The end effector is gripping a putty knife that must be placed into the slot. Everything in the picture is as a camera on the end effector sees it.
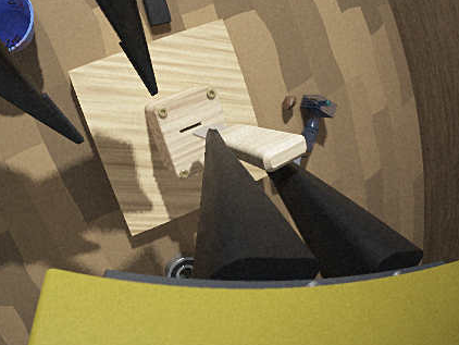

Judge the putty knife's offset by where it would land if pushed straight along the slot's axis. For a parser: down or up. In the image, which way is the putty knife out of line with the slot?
up
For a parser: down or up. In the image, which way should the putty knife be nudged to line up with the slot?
down
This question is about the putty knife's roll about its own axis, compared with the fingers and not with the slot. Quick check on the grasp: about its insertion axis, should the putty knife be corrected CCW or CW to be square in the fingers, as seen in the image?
CW
